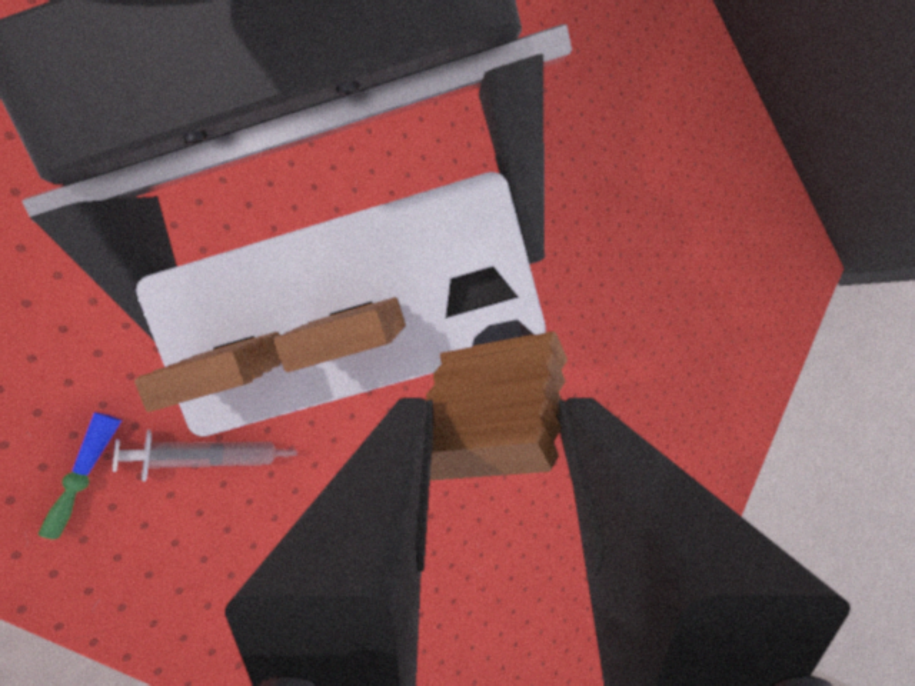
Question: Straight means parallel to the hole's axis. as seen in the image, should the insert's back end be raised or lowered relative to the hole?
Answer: it should be raised.

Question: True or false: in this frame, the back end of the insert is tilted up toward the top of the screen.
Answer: False

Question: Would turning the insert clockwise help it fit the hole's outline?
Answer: Yes.

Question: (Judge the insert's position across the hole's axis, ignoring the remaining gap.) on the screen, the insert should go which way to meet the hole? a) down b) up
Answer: b

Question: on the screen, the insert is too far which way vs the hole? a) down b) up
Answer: a

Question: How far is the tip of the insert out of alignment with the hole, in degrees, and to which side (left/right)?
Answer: 10 degrees, right

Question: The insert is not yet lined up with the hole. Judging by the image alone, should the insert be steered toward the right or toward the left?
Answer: Toward the left
